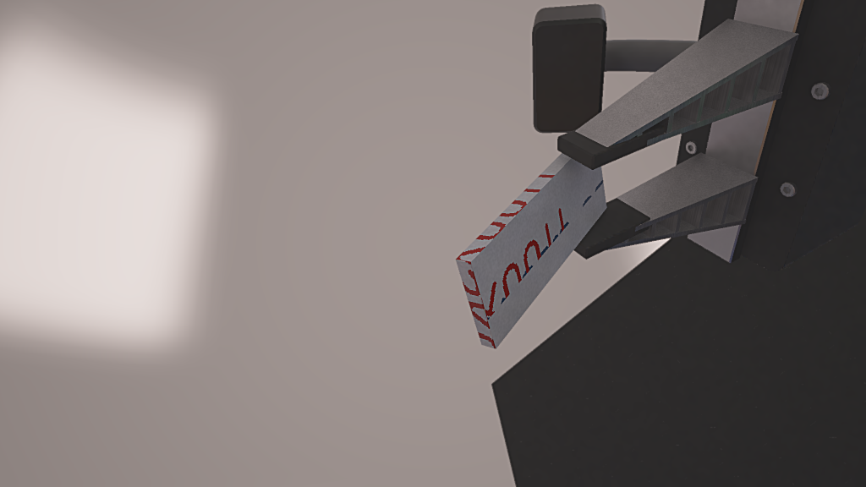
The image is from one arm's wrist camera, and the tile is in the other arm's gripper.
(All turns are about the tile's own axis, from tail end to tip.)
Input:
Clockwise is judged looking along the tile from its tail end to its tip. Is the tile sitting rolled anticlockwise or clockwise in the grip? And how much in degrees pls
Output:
clockwise, 11°
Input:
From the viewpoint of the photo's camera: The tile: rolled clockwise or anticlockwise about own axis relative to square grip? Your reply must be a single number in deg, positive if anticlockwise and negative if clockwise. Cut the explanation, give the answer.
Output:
+11
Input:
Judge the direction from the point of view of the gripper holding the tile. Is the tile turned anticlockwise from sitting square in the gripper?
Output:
no
